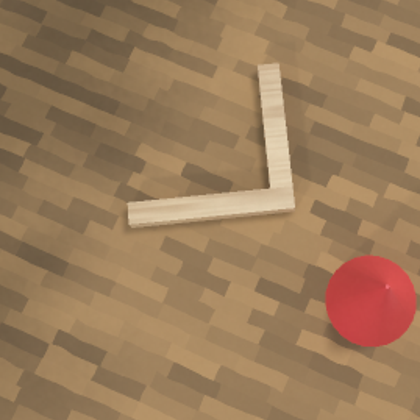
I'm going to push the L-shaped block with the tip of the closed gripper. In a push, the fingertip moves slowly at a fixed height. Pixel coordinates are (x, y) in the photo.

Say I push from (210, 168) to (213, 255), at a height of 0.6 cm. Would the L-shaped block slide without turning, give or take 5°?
No
